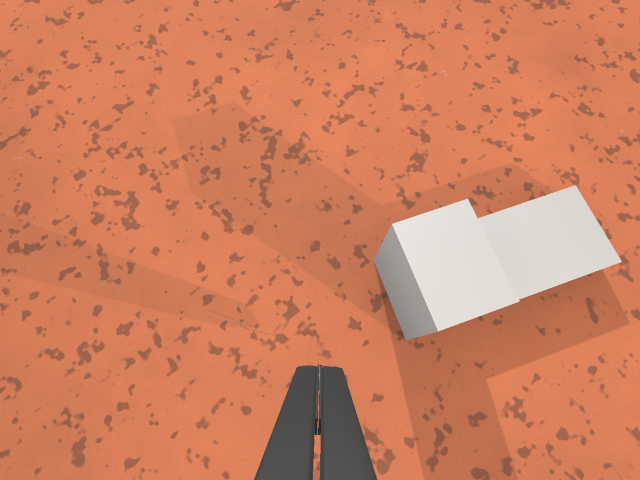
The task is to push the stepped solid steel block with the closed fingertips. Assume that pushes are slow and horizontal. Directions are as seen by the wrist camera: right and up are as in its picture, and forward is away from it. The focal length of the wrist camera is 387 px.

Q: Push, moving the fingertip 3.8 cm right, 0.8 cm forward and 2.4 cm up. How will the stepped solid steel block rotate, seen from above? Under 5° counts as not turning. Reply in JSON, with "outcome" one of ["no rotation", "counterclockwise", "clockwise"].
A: {"outcome": "no rotation"}
